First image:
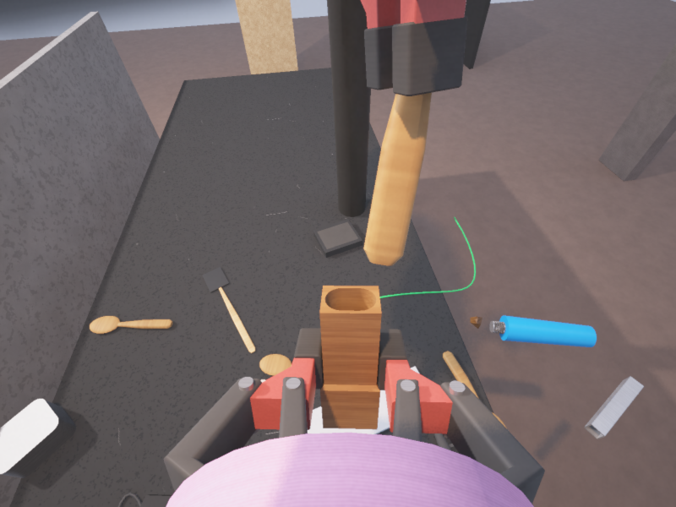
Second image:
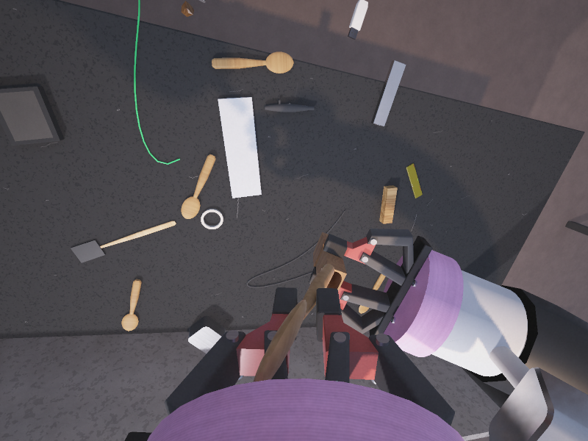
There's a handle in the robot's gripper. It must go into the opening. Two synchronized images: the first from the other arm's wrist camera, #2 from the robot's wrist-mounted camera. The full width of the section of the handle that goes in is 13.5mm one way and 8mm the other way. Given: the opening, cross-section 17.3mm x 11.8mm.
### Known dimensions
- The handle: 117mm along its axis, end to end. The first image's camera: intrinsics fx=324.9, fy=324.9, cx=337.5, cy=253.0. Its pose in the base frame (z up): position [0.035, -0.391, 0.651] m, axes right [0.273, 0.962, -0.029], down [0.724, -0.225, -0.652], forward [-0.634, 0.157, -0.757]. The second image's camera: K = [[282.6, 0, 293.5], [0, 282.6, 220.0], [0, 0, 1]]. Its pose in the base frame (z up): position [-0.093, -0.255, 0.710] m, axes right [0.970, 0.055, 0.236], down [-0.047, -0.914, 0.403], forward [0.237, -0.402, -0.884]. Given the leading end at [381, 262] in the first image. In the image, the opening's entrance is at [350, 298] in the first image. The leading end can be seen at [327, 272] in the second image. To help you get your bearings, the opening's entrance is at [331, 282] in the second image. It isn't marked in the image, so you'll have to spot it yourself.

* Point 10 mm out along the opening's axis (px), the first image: [350, 274]
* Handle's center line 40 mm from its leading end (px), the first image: [404, 140]
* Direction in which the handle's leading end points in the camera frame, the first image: [-0.15, 0.96, 0.26]
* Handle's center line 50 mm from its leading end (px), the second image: [312, 296]
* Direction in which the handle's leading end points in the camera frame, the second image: [0.27, -0.06, 0.96]
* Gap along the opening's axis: 9 mm
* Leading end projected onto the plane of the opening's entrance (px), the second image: [326, 265]
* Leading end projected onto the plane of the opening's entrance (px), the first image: [379, 284]
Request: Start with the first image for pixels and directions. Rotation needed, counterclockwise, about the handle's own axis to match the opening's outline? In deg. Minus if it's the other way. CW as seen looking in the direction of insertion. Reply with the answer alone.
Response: 1.9
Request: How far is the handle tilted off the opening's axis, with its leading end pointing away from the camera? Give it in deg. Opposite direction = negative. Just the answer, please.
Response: -17.8
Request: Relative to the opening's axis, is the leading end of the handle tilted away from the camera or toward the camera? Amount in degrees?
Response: Toward, 17.8 degrees
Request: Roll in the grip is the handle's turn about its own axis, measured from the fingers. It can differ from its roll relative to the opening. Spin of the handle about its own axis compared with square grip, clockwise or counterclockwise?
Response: Clockwise
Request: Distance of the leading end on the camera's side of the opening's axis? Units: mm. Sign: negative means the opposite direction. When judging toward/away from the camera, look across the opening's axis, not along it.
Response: -9
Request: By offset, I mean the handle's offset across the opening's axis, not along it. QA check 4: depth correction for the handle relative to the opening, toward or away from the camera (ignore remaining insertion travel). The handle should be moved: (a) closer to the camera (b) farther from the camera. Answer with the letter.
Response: a
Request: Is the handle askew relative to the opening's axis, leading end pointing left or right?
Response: Left
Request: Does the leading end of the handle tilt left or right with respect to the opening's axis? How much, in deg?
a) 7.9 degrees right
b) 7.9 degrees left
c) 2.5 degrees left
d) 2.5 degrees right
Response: b
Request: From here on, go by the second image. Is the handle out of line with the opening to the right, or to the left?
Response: left
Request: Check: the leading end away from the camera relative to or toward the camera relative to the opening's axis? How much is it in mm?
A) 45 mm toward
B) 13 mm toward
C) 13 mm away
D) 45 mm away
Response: B
